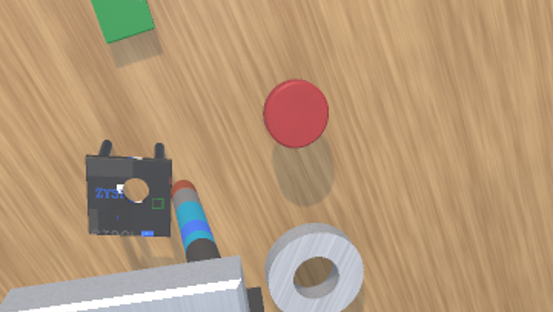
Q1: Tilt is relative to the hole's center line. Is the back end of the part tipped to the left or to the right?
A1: right

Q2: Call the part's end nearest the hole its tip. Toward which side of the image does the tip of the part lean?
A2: Left

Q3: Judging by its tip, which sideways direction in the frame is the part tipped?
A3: Left

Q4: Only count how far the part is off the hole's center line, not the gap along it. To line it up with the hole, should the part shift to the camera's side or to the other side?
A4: the other side

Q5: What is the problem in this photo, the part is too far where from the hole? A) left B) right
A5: B

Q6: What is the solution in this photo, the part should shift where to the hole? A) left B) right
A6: A

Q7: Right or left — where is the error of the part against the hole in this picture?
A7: Right
